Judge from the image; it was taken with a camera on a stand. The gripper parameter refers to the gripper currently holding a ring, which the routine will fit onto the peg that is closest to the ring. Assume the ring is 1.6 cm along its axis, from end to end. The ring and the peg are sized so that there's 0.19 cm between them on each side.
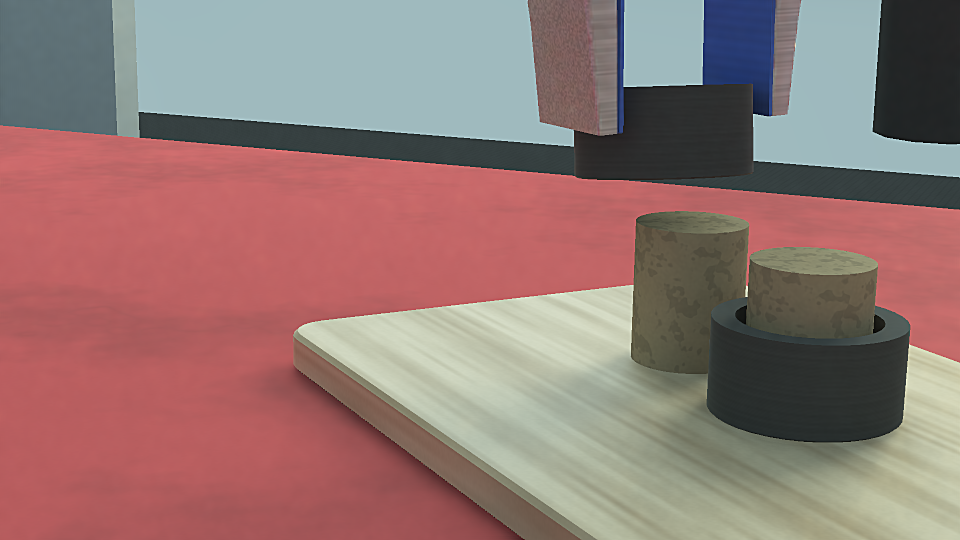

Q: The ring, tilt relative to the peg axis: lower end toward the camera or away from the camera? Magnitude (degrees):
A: toward, 7°
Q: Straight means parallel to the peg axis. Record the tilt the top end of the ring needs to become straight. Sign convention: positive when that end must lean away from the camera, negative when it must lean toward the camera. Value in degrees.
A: -7°
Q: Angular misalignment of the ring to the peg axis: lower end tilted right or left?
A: right
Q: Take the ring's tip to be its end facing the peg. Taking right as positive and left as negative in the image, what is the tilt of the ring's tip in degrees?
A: 3°
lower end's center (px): (663, 175)
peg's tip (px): (692, 221)
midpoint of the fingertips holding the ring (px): (664, 117)
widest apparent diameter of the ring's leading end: 178 px
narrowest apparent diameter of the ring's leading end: 9 px
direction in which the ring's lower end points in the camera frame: [0.03, 0.99, 0.11]
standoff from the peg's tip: 9 mm
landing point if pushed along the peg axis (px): (661, 221)
